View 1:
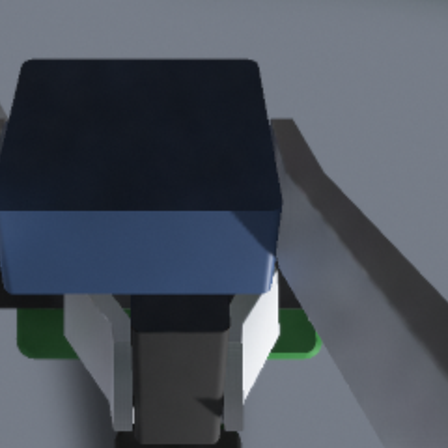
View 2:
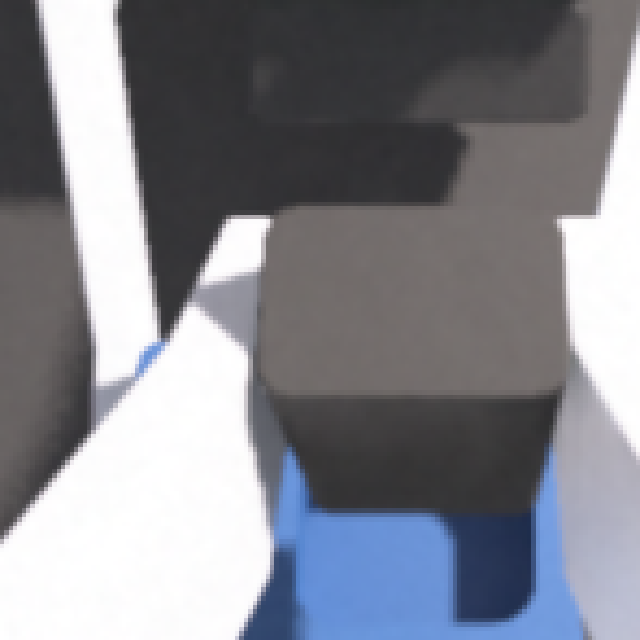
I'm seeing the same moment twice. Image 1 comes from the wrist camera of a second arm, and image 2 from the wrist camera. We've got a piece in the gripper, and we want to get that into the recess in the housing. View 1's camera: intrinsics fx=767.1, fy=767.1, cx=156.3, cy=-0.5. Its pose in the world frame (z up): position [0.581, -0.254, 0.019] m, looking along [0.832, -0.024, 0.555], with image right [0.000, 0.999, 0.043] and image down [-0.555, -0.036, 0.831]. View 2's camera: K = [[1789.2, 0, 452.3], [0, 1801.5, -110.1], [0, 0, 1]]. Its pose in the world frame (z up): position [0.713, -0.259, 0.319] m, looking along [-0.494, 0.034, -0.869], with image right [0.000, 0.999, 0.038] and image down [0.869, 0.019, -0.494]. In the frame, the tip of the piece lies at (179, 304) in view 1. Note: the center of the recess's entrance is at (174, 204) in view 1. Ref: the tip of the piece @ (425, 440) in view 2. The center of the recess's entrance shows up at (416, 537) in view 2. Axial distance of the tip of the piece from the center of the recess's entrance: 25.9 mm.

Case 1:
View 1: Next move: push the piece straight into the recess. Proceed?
No. Tilt the piece's tail end 2° nearer to the camera, pivoting on its tip. Shift the piece 1.5 mm to the left and 3.4 mm further from the camera. Then push it straight in.

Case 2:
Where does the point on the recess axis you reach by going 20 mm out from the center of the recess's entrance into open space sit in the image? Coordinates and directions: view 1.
(173, 271)

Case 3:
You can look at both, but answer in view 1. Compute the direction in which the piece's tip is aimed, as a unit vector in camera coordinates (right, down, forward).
[0.00, -0.81, -0.58]

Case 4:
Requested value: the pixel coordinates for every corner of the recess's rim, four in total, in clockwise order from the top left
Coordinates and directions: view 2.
(300, 454), (533, 454), (537, 623), (293, 624)

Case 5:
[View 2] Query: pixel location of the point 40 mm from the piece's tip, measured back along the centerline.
(415, 325)

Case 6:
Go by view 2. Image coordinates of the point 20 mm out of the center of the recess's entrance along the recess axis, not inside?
(411, 495)

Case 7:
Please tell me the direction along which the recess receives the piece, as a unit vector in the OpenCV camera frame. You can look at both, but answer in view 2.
[0.00, 0.50, 0.87]

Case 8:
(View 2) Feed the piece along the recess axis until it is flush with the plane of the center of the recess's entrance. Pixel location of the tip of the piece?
(430, 500)

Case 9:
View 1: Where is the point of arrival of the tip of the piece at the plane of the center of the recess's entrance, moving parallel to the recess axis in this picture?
(182, 218)

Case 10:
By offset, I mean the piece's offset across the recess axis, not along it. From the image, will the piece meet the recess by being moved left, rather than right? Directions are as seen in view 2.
Yes

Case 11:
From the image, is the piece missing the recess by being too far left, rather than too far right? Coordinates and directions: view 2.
No
